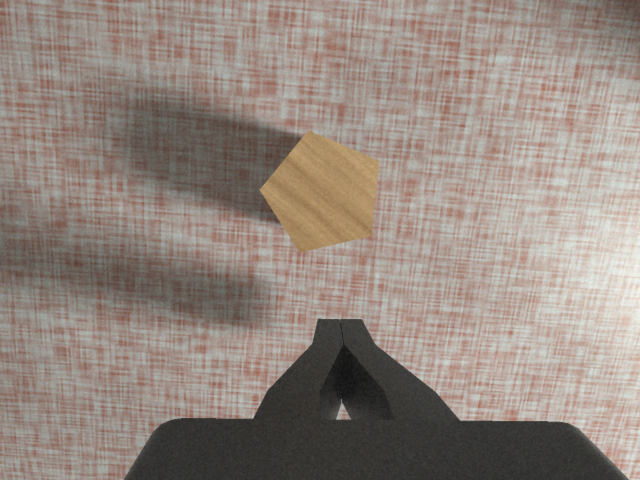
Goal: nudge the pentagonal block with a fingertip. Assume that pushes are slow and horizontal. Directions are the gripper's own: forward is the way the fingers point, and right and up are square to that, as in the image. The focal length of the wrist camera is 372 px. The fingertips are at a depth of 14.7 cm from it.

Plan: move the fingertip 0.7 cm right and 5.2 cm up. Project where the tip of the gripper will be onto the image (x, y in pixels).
[361, 214]

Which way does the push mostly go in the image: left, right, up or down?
up

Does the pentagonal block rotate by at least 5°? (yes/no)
yes

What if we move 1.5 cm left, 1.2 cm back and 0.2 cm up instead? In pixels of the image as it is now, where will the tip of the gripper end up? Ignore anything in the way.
[300, 356]
